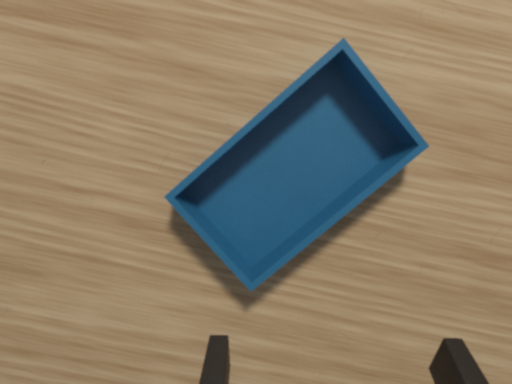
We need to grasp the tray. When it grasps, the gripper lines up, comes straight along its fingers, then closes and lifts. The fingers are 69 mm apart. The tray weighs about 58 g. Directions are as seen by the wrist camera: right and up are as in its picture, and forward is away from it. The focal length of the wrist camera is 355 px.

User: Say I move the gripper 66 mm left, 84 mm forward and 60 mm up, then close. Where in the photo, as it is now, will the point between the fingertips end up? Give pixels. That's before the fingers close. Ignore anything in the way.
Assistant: [184, 180]

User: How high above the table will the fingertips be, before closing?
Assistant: 17 mm

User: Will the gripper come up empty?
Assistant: No.
